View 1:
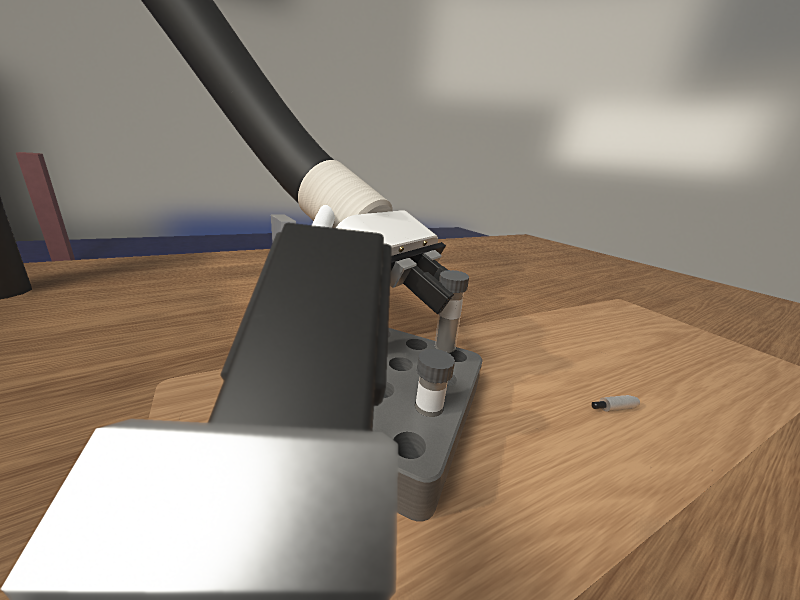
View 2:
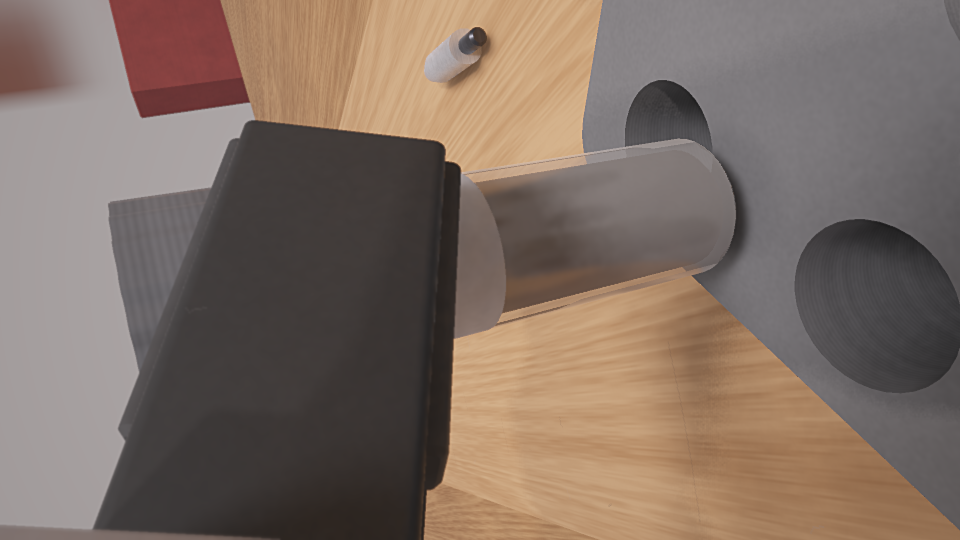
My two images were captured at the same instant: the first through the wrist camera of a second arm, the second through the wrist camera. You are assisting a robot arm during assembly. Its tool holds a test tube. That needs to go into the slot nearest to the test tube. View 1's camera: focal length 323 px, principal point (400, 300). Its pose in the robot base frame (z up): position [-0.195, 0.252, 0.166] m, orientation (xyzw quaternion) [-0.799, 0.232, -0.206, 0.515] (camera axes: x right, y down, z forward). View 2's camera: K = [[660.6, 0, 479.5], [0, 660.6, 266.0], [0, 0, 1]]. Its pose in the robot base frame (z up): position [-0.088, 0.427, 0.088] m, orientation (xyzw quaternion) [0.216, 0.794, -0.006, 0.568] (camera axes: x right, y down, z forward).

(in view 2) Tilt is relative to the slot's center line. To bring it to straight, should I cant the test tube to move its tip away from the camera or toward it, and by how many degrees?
Tip toward the camera, 3.0°
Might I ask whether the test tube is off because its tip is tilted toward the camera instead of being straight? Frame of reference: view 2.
No
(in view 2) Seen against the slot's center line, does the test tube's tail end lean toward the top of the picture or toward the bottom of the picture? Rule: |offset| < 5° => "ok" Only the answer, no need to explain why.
ok
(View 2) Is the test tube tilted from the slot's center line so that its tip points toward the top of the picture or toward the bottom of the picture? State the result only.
down
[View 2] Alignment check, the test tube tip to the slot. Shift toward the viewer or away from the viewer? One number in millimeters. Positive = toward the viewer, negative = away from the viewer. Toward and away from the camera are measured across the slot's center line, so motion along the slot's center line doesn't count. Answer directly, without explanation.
-6
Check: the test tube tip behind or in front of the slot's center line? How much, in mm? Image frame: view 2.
in front, 6 mm
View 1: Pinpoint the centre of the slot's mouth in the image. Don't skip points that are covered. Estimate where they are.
(455, 355)
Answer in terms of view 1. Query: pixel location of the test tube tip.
(445, 347)
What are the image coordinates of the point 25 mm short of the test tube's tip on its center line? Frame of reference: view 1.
(448, 320)
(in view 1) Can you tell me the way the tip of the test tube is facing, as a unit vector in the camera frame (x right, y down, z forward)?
[-0.05, 0.90, 0.43]
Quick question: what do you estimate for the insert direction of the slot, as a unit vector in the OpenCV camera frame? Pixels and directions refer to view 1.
[-0.09, 0.92, 0.38]
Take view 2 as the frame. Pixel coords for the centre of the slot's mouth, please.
(664, 148)
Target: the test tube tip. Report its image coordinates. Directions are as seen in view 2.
(688, 205)
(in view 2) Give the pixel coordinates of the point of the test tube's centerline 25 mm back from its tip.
(516, 242)
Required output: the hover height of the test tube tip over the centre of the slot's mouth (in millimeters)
3 mm
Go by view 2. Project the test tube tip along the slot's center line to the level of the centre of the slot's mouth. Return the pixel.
(708, 200)
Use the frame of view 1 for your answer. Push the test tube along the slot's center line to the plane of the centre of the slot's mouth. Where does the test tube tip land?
(444, 350)
